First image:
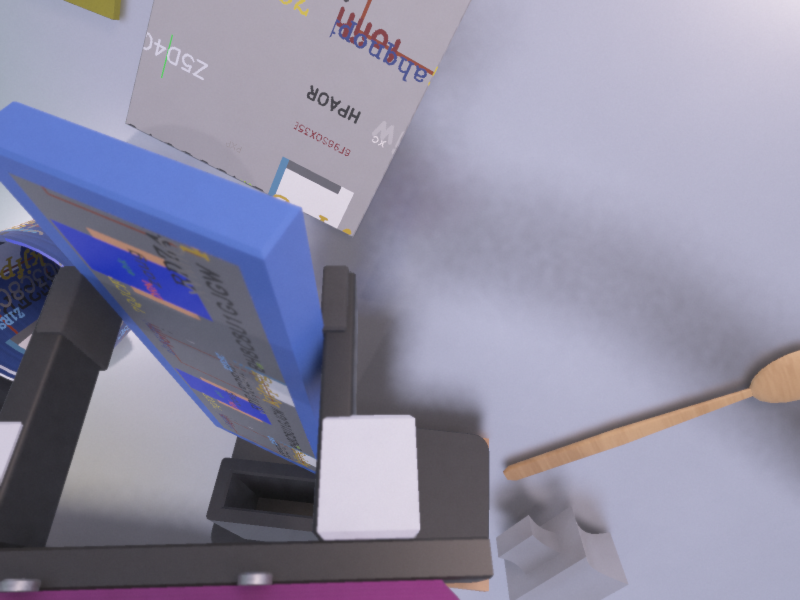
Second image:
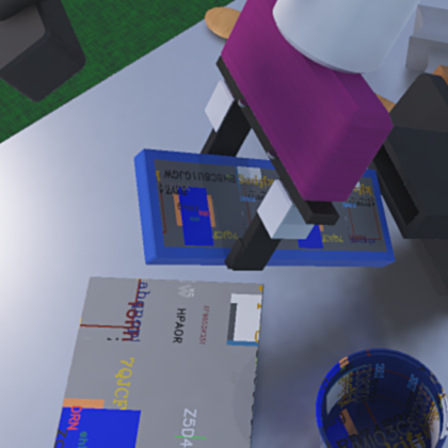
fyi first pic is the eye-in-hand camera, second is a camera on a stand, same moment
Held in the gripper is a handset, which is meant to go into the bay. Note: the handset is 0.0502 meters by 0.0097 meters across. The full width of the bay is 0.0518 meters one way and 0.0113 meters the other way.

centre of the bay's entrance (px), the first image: [300, 497]
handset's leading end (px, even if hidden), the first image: [281, 442]
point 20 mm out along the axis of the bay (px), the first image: [291, 485]
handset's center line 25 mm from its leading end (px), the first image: [269, 421]
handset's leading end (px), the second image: [380, 217]
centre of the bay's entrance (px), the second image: [391, 179]
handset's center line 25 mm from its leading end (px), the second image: [343, 215]
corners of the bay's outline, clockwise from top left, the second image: [377, 135], [418, 212], [405, 226], [366, 149]
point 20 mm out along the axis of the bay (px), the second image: [361, 177]
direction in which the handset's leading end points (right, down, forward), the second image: [0.80, 0.10, 0.59]
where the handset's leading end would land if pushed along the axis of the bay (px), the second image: [380, 217]
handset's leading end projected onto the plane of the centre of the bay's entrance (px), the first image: [281, 442]
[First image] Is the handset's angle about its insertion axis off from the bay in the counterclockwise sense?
No.
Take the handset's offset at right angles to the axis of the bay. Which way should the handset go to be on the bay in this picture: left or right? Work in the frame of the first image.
right
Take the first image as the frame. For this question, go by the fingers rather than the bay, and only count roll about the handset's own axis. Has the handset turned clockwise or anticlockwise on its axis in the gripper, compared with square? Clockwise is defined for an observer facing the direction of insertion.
clockwise
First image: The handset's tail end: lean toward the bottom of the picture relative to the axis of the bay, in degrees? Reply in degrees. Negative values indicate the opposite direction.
0
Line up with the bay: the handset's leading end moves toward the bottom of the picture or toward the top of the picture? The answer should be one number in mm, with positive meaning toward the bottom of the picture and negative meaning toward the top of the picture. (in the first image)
19.1
